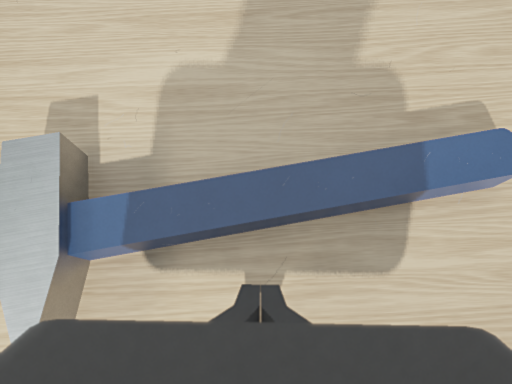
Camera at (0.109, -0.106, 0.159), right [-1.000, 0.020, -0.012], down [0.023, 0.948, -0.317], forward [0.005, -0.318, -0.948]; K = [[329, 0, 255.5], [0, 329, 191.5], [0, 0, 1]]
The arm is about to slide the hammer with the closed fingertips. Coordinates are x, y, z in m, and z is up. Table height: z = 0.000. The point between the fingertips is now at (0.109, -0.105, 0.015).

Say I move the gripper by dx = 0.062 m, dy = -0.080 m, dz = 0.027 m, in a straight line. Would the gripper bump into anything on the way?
No.

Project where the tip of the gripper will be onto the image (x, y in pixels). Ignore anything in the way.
(107, 106)

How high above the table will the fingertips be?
0.041 m
